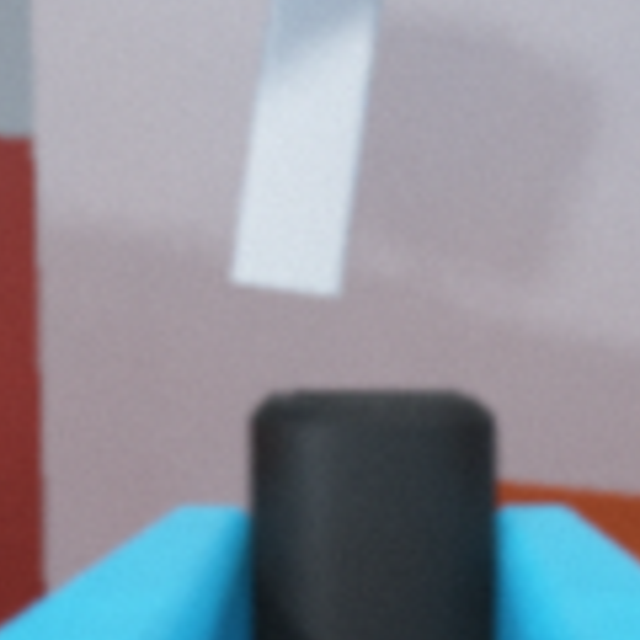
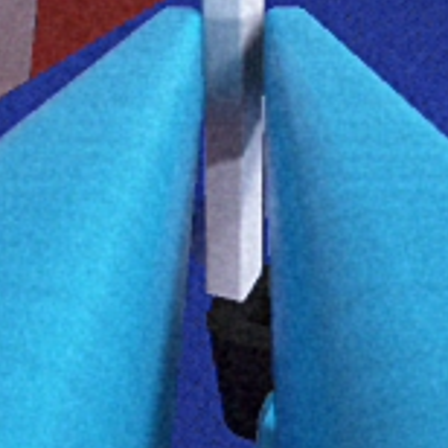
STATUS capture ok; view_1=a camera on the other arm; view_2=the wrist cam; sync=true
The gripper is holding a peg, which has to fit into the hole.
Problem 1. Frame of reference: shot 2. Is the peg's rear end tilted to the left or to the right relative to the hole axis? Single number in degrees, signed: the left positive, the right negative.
-7
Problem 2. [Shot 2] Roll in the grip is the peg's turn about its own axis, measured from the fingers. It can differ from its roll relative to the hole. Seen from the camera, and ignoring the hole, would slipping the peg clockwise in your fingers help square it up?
No
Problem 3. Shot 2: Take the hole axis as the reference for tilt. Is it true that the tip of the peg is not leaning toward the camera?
No
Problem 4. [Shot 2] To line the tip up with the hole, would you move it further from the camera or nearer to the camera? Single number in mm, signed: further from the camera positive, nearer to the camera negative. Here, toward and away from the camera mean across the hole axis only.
2.9
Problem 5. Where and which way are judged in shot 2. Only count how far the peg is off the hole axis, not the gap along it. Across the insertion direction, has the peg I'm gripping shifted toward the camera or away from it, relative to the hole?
It has shifted toward the camera.
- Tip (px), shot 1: [285, 286]
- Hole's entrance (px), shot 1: [350, 394]
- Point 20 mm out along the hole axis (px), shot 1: [347, 172]
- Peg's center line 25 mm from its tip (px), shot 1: [322, 13]
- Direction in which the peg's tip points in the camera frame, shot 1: [-0.15, 0.98, 0.14]
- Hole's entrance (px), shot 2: [275, 306]
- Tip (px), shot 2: [233, 281]
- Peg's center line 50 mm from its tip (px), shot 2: [233, 17]
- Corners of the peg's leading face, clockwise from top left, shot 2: [224, 261], [262, 269], [243, 301], [204, 292]
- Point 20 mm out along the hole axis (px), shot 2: [263, 219]
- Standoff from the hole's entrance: 10.0 mm
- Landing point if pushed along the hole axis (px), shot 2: [240, 323]
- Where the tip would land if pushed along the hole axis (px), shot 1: [287, 393]
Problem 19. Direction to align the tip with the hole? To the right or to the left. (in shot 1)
Right
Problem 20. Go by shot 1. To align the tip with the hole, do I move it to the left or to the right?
Right
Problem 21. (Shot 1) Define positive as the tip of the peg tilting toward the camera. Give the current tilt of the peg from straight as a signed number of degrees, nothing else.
-3
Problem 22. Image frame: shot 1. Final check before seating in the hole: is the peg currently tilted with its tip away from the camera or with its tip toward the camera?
It is tilted with its tip 3° away from the camera.
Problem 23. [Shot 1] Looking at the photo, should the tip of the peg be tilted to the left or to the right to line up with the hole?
To the right.
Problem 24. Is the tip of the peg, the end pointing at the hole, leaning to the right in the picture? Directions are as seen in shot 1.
No
